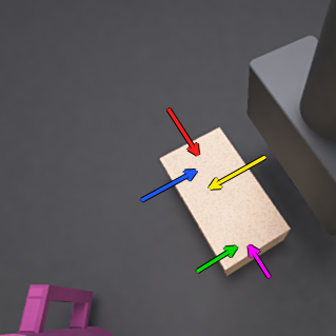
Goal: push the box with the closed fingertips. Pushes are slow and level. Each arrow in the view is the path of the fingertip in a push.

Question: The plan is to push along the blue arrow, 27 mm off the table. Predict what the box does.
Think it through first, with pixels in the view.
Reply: The push goes from (142, 199) to (194, 171).
In the view, it goes mostly right.
The center of mass is at (223, 200).
The push's line passes above the center of mass.
Pushing right, above the center of mass, turns it clockwise.
Answer: It slides, and turns clockwise by about 20° (seen from above).
